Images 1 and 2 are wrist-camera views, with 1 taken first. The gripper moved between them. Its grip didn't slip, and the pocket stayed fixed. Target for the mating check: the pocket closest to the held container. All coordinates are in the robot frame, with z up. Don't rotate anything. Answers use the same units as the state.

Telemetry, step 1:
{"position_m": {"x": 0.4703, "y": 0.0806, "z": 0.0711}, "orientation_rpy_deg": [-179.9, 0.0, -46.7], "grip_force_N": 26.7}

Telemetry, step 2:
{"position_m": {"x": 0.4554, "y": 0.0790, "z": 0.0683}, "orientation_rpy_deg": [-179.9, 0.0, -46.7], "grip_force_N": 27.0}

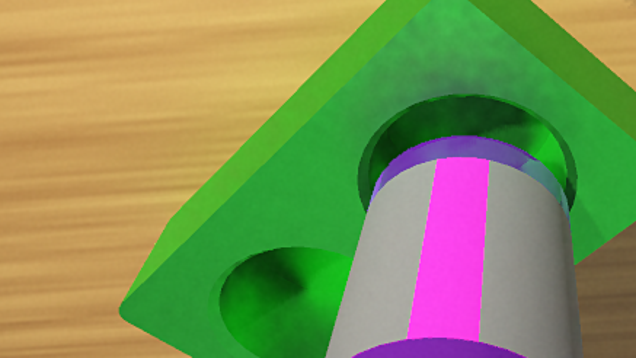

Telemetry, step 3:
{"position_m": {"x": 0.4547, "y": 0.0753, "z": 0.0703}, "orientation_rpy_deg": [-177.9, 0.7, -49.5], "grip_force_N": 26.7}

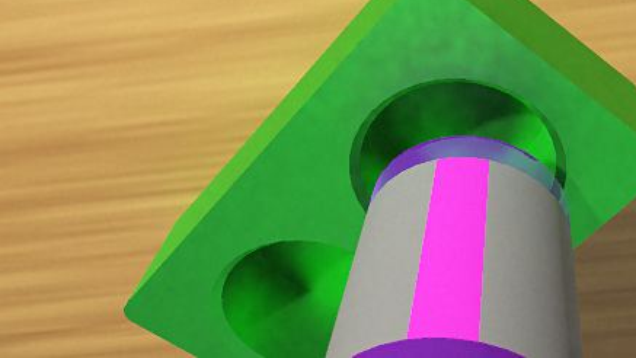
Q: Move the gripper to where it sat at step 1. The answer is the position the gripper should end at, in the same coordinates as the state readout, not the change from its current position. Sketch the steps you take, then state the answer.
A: Now at {"x": 0.4547, "y": 0.0753, "z": 0.0703}
Move by {"x": 0.0156, "y": 0.0053, "z": 0.0008}
x: 0.4547 + 0.0156 = 0.4703
y: 0.0753 + 0.0053 = 0.0806
z: 0.0703 + 0.0008 = 0.0711
=> {"x": 0.4703, "y": 0.0806, "z": 0.0711}
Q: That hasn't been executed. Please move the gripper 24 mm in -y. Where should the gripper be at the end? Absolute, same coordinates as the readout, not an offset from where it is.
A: {"x": 0.4547, "y": 0.0513, "z": 0.0703}
